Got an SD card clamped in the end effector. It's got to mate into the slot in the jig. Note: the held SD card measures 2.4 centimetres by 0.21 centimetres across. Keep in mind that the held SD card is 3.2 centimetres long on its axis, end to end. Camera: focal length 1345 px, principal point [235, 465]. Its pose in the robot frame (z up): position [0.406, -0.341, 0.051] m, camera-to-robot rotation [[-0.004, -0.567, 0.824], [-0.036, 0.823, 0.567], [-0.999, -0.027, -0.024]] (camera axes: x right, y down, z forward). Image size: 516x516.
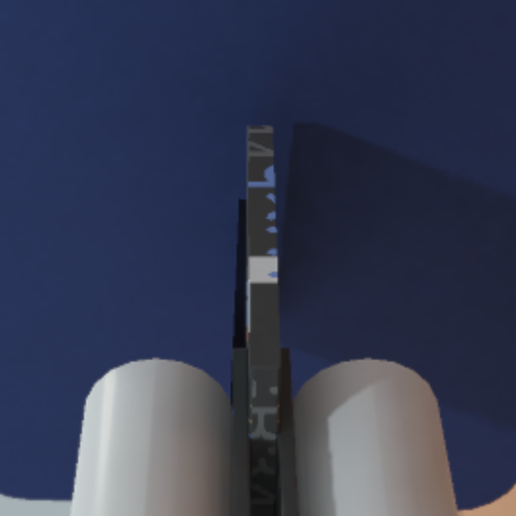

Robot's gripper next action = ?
Tilt the SD card's tail end 3° toward the viewer, pivoting on its leading end. Roll it 2° clockwise, as seen from its tail end. Move the SD card 0.0011 m to the left and 0.0093 m away from the viewer. Then guide it straight in.
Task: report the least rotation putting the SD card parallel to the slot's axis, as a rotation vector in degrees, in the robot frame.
[0, 0, 3]
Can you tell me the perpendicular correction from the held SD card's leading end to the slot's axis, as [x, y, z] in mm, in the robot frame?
[1.0, 9.2, 0.6]
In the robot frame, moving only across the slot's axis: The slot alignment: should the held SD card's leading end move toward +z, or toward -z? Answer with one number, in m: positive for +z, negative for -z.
0.0006
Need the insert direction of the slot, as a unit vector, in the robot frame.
[0.99, -0.11, 0.00]
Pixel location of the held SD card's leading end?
[258, 242]
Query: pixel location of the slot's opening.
[247, 310]
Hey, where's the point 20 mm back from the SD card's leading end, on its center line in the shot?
[261, 386]
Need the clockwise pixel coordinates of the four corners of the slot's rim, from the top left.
[238, 198], [267, 199], [255, 409], [229, 409]
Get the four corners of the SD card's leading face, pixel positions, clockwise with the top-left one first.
[247, 124], [272, 124], [267, 345], [246, 345]
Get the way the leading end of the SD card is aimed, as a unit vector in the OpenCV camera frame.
[0.00, -0.70, 0.72]
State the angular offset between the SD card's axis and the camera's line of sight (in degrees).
35
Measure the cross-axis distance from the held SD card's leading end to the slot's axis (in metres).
0.0093
